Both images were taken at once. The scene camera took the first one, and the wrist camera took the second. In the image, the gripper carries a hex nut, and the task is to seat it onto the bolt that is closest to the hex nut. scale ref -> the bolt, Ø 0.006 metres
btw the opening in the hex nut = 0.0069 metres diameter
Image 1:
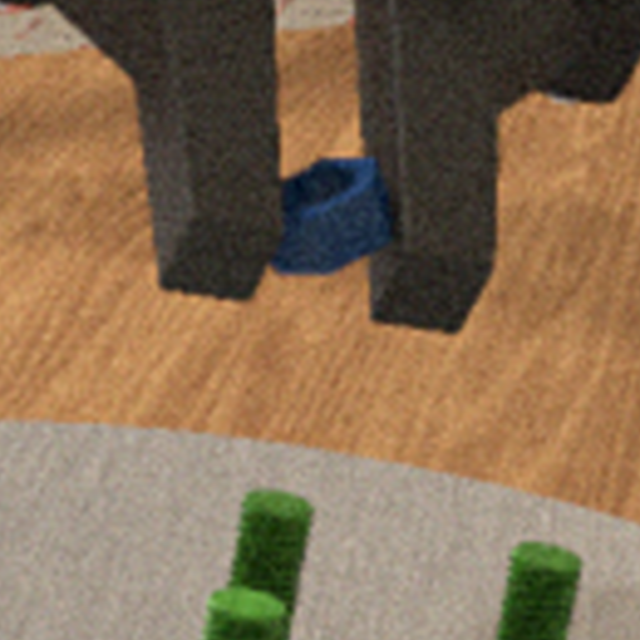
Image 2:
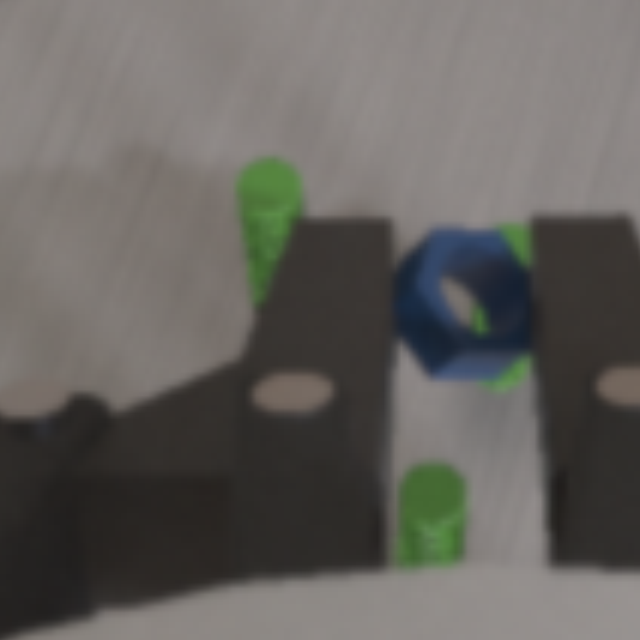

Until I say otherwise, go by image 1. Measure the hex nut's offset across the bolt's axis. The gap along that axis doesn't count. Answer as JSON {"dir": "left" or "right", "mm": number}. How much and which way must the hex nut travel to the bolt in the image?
{"dir": "left", "mm": 1}
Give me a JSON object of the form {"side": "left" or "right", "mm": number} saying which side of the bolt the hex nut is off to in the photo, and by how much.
{"side": "right", "mm": 1}
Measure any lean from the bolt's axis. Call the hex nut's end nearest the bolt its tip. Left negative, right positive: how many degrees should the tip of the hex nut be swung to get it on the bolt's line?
-28°
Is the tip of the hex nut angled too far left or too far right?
Too far right
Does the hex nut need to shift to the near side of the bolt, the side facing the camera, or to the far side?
far
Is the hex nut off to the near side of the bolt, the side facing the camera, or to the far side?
near
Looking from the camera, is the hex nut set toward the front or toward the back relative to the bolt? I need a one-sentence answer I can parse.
It is set toward the front.
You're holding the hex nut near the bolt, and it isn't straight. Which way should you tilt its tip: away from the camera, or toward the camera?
toward
